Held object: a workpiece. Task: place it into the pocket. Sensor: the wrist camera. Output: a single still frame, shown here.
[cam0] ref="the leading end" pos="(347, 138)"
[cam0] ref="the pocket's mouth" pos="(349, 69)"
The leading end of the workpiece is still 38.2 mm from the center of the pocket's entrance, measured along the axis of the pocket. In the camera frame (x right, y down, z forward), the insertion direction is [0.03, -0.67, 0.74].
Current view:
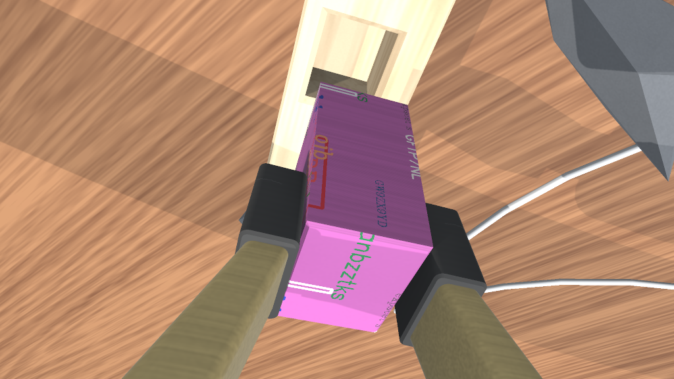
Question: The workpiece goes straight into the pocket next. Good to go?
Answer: Yes. It's lined up and straight, so push it straight in.
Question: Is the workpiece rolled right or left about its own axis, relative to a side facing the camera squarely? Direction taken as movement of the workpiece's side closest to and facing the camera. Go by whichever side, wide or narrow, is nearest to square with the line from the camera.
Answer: right
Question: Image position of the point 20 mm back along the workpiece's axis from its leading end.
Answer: (347, 189)
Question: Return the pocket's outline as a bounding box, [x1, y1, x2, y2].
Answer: [304, 15, 399, 115]
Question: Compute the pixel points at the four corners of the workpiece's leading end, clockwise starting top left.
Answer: (322, 83), (404, 105), (368, 184), (297, 168)
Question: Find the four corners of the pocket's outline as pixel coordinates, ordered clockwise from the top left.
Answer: (327, 15), (399, 36), (368, 115), (304, 98)
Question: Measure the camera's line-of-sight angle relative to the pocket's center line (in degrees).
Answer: 27
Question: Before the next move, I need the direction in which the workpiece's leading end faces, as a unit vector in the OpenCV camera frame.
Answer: [0.02, -0.67, 0.74]
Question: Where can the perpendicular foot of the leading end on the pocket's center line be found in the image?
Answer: (347, 137)
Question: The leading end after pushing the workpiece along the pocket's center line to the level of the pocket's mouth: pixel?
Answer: (349, 70)
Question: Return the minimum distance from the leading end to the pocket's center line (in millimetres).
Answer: 0.3
